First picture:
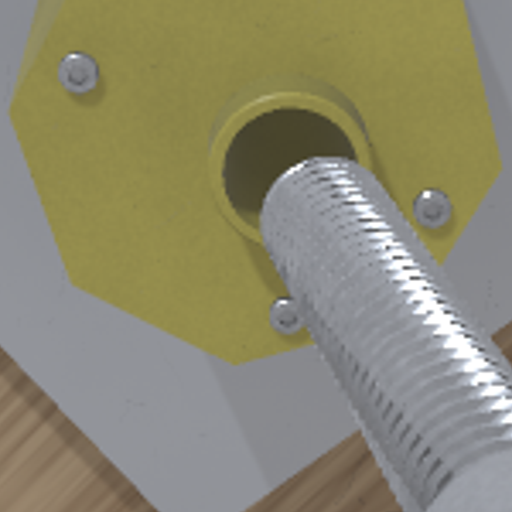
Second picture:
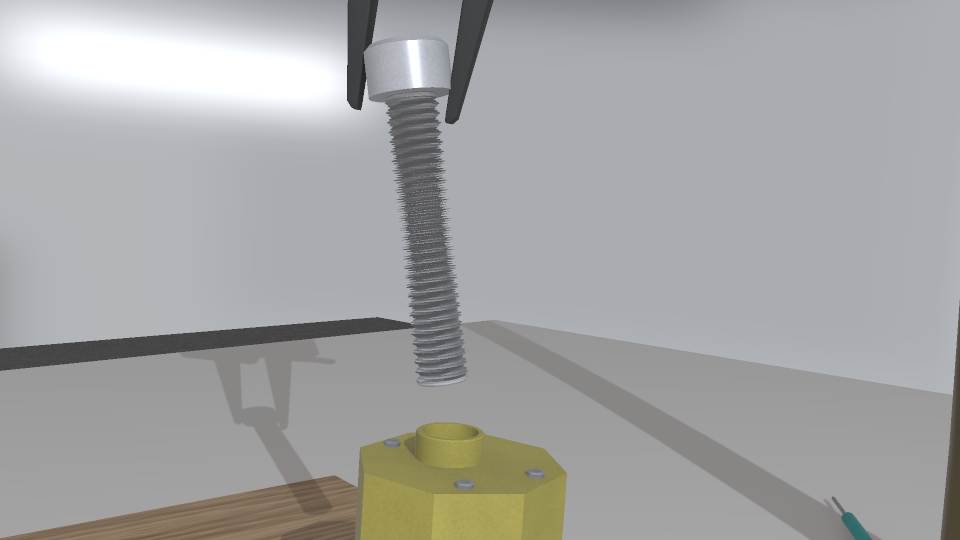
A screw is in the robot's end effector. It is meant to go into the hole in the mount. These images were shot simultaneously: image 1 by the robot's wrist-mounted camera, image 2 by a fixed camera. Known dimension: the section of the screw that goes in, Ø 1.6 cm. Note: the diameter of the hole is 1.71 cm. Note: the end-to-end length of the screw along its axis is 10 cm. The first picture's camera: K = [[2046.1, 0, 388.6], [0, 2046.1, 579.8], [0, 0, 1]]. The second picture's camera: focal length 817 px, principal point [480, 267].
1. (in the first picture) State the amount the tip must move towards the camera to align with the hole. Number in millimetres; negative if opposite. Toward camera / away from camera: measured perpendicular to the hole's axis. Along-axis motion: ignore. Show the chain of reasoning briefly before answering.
The first picture: tip at [323, 217], hole at [290, 174]
The second picture: tip at [442, 381], hole at [450, 431]
Let g be the gap along the axis, d the offset away from the first picture's camera, and s the offset to the right in the first picture
s ≈ 3.3 mm
In the first picture it looks 5.3 mm out along the axis: 0.34 g + 0.94 d - 0.02 s = 5.3
In the second picture it looks 14.4 mm out along the axis: 0.97 g + 0.26 d = 14.4
Solving: g = 14.7 mm, d = 0.4 mm
Final answer: 0.4

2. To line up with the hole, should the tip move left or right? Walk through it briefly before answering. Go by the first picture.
Tip at [323, 217], hole at [290, 174]
Gap along the axis ≈ 14.8 mm
Pushed straight in, it lands at [317, 174]
Its miss has a component of 26.6 px right
Scale that way ≈ 8.01 px/mm
Offset = 26.6 / 8.01 = 3.3 mm
Final answer: Left

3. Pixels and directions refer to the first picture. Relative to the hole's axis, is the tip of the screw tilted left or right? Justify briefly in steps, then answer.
Tip at [323, 217]
50 mm back along its center line: [432, 395]
If it were straight, that would be at [346, 403]
The difference has a component of 86.7 px right
At about 10.18 px/mm, that's 86.7 / 10.18 = 8.5 mm
Its rear end leans asin(8.5 / 50) = 10° that way, so its tip points left
Final answer: Left
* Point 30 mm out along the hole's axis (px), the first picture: [299, 266]
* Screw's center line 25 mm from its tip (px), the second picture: [433, 298]
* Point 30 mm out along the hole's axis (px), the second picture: [457, 331]
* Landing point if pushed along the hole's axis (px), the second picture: [439, 430]
